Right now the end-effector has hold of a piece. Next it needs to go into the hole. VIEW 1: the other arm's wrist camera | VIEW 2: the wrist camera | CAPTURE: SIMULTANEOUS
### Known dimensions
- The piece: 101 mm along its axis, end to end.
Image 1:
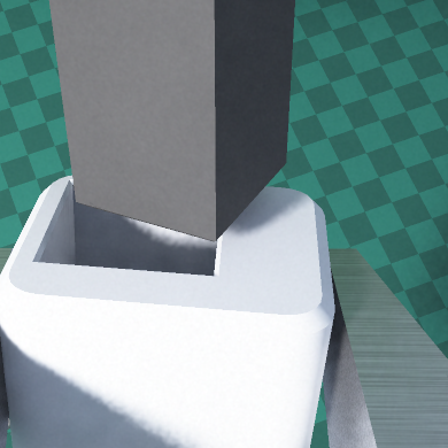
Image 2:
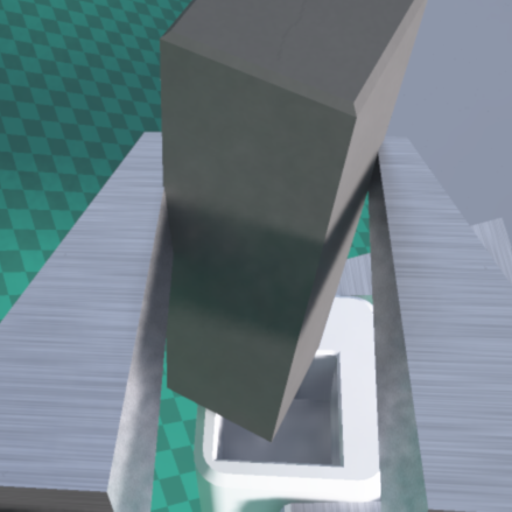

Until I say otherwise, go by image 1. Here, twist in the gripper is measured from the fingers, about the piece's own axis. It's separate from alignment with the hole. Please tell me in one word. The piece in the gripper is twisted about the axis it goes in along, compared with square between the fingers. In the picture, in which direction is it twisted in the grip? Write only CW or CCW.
CW

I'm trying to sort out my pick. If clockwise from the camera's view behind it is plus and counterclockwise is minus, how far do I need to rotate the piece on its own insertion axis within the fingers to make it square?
-24°

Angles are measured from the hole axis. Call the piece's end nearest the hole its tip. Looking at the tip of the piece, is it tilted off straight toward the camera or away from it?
Away

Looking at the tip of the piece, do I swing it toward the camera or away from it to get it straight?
Toward

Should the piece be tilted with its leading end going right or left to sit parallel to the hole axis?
Left

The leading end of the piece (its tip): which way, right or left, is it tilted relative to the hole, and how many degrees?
Right, 4°

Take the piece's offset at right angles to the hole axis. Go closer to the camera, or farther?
Closer.

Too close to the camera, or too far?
Too far.

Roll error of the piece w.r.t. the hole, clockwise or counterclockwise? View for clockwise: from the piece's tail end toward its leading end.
Clockwise

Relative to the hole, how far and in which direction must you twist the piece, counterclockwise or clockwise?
Twist it 24° counterclockwise.
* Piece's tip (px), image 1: [183, 187]
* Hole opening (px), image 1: [136, 223]
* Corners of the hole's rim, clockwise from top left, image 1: [72, 181], [222, 191], [214, 273], [37, 259]
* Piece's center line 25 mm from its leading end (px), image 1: [177, 32]
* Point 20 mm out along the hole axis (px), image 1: [137, 98]
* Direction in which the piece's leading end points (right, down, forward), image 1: [0.07, 0.77, 0.63]
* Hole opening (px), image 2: [278, 403]
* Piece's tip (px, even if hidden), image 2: [244, 368]
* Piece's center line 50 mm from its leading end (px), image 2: [264, 242]
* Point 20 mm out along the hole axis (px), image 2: [281, 356]
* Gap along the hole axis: 2.8 mm
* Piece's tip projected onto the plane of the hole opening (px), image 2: [244, 375]
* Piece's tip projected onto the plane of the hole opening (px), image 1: [182, 203]
